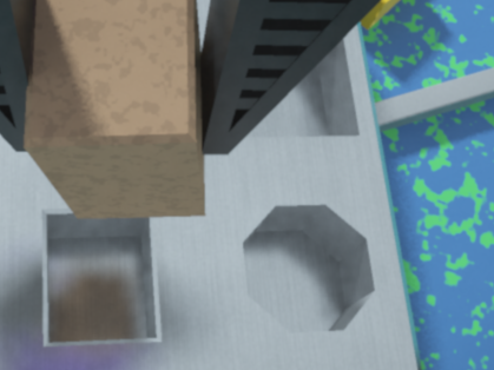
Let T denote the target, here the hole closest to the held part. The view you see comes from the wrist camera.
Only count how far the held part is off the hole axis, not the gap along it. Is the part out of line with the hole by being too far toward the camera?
No
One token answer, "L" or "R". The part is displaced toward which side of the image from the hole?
R
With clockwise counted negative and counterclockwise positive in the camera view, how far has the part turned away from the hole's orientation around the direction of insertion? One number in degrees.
-3.5°
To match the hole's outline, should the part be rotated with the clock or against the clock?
against
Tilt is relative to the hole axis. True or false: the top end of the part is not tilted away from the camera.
True
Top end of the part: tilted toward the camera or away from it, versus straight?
Toward
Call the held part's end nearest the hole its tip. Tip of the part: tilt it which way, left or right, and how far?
10.2° to the left
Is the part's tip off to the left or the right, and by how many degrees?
The right, 10.2°
